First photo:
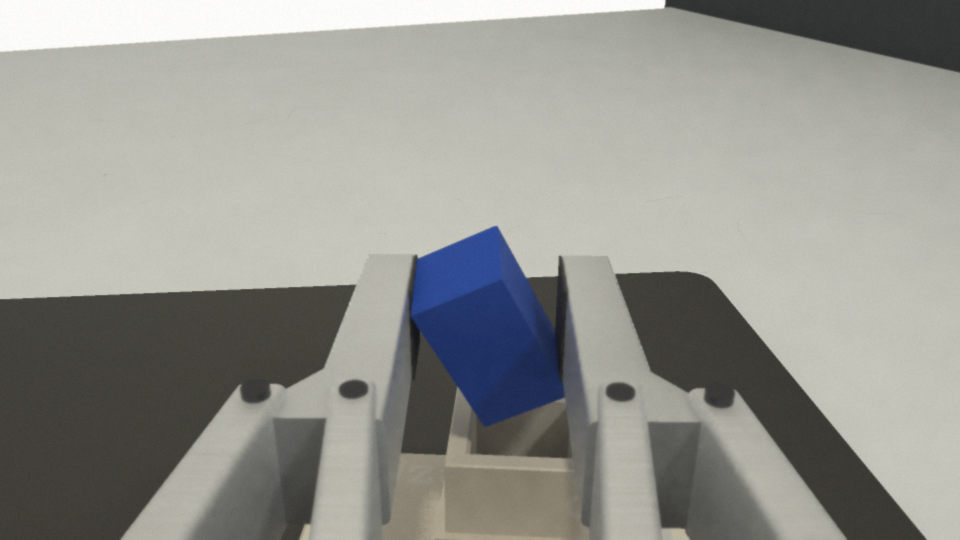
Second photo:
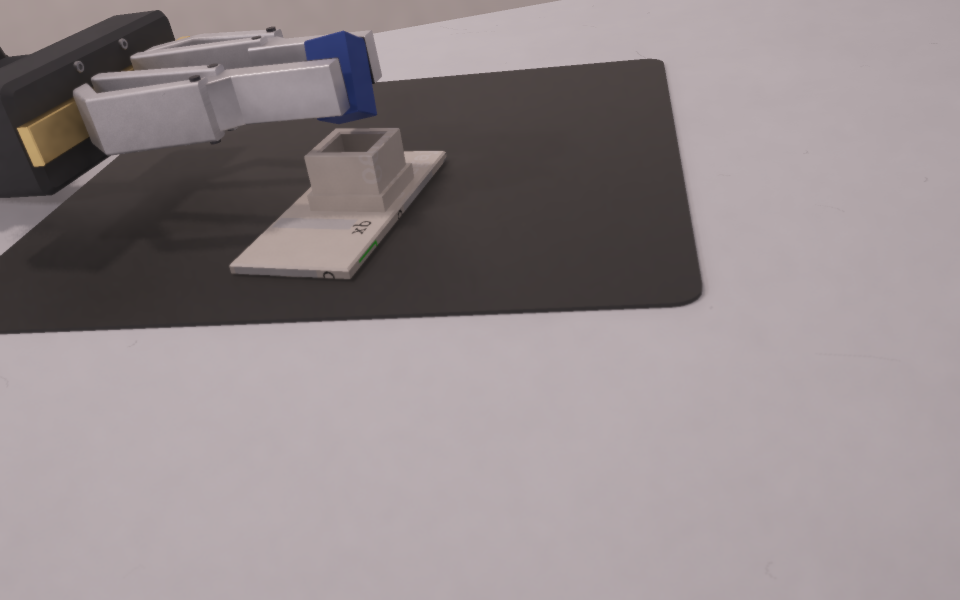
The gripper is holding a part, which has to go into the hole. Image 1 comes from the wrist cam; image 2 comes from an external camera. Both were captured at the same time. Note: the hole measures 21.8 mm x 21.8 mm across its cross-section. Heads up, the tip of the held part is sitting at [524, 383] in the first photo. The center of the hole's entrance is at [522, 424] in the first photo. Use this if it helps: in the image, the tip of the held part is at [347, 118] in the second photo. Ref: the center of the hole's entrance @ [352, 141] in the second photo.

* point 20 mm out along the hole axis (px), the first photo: [525, 345]
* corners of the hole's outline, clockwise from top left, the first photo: [476, 395], [570, 399], [573, 456], [469, 451]
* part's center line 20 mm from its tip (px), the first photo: [484, 316]
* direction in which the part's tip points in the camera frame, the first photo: [0.43, 0.74, 0.51]
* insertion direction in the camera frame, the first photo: [-0.01, 0.91, 0.41]
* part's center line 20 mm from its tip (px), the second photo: [339, 71]
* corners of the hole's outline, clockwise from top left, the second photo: [319, 151], [340, 132], [385, 131], [365, 151]
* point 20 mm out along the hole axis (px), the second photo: [343, 96]
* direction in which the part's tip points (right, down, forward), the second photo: [0.17, 0.99, 0.05]
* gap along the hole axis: 10.6 mm
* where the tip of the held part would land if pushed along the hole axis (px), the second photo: [352, 141]
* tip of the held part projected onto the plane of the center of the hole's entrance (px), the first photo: [522, 424]
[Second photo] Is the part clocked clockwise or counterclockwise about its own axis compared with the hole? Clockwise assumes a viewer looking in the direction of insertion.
counterclockwise
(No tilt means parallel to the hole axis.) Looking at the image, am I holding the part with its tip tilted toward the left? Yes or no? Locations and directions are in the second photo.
Yes
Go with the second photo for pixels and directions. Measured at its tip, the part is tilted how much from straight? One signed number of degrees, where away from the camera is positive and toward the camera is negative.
-28°
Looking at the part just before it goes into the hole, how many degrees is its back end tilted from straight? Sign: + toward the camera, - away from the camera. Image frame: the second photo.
-28°
